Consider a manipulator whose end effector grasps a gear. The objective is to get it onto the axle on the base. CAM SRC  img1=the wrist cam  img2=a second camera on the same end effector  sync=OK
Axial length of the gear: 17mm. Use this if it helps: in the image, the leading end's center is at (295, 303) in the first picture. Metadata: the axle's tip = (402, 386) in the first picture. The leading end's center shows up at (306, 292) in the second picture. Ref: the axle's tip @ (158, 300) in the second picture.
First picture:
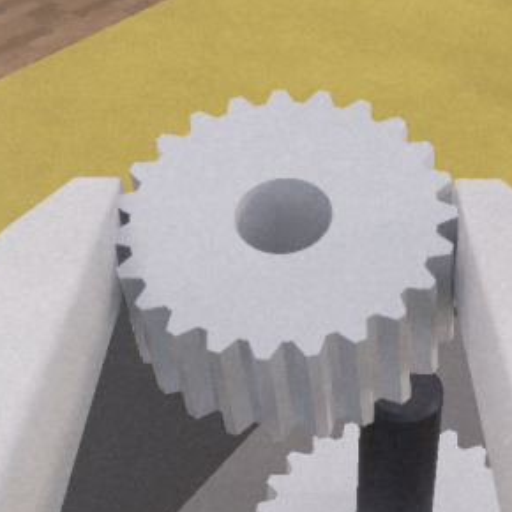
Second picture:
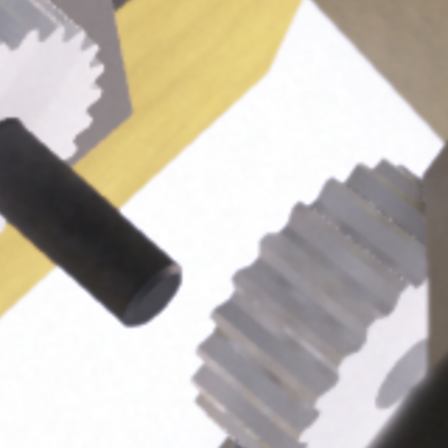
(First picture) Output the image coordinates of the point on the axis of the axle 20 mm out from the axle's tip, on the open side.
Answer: (409, 277)

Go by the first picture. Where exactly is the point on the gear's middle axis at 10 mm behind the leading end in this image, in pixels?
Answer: (288, 252)

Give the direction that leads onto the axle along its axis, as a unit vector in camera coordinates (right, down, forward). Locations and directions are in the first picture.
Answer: [-0.03, 0.69, 0.72]

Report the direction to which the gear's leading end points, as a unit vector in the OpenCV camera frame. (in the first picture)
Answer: [0.04, 0.59, 0.80]

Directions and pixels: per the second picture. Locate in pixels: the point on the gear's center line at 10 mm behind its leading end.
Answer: (365, 340)

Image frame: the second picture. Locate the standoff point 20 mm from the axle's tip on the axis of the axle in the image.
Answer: (272, 402)

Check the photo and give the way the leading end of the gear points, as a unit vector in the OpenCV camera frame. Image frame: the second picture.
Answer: [-0.75, -0.60, 0.28]

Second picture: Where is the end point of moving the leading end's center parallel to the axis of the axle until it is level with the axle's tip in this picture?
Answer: (219, 216)

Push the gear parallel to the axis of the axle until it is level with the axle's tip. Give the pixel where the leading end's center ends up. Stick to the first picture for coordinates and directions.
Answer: (296, 383)

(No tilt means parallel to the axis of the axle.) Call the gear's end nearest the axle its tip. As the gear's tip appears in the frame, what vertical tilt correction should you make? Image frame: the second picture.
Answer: Tip tilted up

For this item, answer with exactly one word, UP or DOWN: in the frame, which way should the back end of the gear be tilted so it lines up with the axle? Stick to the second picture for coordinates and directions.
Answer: DOWN

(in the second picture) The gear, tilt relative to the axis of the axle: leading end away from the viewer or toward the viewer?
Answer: Away

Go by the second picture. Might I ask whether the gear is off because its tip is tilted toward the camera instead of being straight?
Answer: No

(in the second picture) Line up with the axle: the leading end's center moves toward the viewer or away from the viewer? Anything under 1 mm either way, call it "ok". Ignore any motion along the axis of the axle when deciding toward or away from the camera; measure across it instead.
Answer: Away

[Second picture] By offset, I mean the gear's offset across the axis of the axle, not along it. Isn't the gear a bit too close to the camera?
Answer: Yes
